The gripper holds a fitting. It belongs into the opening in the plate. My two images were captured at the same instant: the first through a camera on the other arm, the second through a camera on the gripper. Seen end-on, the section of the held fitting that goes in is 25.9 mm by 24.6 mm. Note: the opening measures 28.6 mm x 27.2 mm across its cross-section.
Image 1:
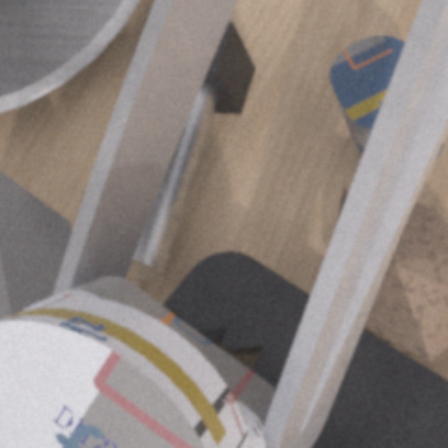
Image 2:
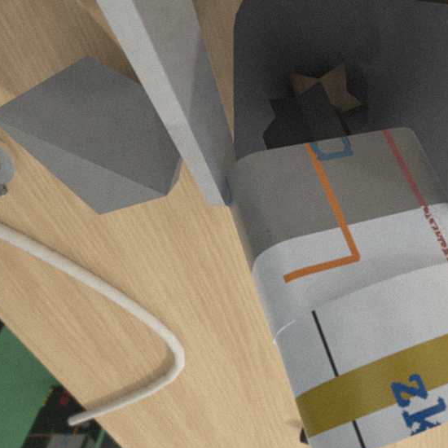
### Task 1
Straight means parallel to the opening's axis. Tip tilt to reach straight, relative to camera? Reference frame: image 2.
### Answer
23° away from the camera.
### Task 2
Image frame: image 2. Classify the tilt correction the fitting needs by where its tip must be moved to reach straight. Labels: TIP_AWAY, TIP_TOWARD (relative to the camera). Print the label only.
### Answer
TIP_AWAY
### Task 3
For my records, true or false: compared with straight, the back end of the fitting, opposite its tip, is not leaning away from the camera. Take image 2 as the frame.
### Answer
False
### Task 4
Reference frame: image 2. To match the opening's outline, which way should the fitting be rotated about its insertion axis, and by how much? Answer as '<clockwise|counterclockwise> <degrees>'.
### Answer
counterclockwise 3
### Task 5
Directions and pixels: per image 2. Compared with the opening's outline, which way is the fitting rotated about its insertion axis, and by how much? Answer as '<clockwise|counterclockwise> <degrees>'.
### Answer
clockwise 3
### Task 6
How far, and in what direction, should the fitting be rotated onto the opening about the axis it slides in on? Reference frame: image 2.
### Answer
3 degrees counterclockwise
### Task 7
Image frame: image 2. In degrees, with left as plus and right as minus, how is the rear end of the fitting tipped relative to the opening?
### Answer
-24°
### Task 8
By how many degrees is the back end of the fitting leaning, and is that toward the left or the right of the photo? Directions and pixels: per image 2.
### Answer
24°, toward the right.
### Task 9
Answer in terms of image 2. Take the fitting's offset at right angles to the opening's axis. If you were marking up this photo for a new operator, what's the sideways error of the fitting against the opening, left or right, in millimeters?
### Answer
Left, 7.6 mm
